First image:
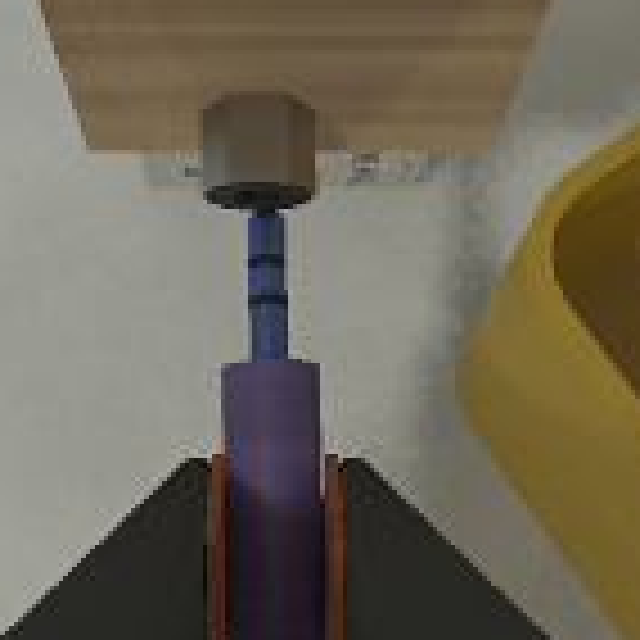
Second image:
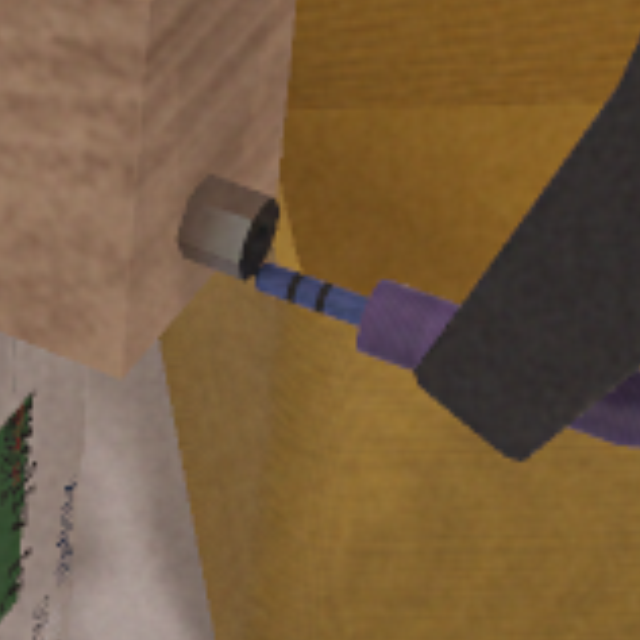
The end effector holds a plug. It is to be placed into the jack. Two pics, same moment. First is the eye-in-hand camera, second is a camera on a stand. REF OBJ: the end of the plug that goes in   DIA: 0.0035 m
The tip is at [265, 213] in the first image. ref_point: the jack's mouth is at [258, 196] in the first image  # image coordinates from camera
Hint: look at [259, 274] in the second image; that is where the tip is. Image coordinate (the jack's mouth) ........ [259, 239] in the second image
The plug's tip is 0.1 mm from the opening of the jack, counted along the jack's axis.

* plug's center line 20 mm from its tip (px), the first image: [271, 435]
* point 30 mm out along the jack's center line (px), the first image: [257, 543]
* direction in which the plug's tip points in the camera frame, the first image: [-0.03, -0.97, 0.22]
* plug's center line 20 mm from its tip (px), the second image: [423, 333]
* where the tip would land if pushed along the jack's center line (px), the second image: [257, 274]
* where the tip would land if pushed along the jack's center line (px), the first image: [265, 212]

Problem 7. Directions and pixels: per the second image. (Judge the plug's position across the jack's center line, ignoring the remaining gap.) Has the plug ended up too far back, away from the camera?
Yes

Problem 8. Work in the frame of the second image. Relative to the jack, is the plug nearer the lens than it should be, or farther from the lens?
Farther

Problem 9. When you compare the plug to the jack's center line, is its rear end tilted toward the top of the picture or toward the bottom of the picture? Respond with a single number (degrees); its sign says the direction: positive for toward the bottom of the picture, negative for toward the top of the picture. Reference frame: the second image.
-1
